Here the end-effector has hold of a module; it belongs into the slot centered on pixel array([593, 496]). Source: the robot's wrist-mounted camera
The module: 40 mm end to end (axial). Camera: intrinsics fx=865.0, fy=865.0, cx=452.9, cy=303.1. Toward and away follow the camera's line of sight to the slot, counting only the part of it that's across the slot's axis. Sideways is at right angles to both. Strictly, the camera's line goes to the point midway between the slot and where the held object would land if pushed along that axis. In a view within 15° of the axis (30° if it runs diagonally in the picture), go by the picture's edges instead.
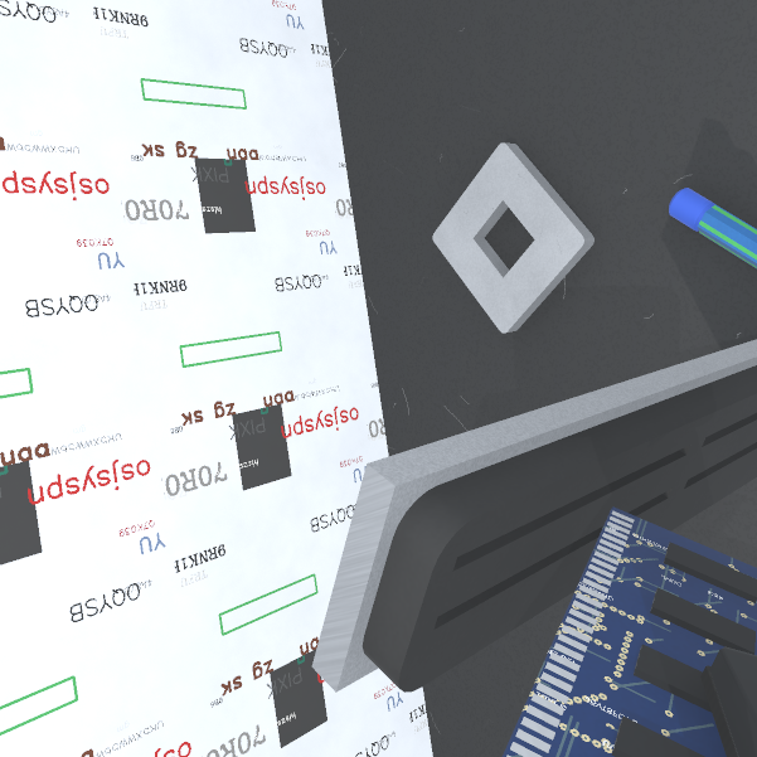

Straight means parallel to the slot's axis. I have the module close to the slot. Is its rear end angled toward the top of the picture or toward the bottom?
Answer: Top
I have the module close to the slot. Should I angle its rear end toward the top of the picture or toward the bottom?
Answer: Bottom
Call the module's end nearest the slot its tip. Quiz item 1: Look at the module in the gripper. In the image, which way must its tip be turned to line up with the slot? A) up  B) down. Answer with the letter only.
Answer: A
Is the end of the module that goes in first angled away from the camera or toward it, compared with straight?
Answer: toward
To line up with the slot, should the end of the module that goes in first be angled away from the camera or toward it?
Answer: away
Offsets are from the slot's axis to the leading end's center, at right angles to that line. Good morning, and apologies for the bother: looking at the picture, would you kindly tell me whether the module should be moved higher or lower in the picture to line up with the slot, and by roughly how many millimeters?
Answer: Higher, by 18.3 mm
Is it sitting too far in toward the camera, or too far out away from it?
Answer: Too far in toward the camera
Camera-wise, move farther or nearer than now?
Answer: Farther
